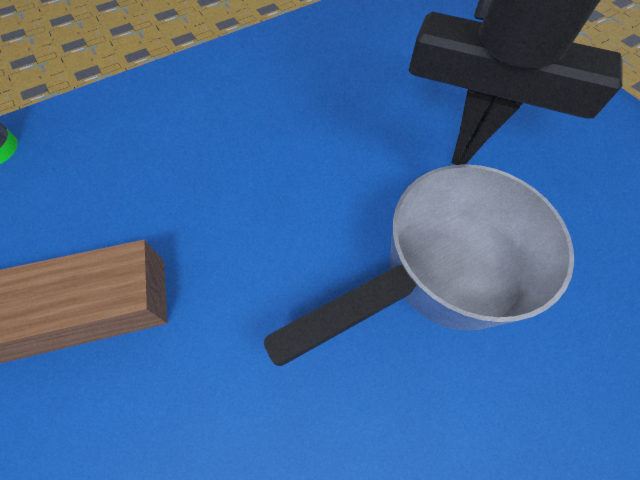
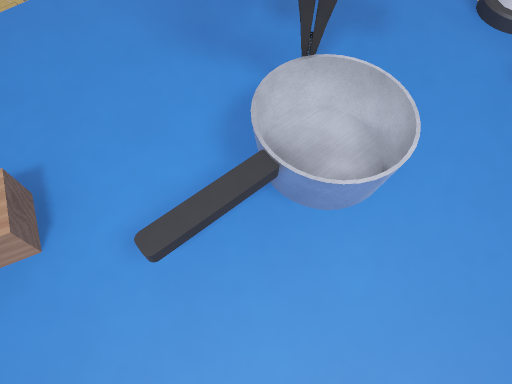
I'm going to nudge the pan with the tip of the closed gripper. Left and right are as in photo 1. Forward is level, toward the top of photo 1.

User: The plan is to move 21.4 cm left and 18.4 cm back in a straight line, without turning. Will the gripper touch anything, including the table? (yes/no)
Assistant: yes
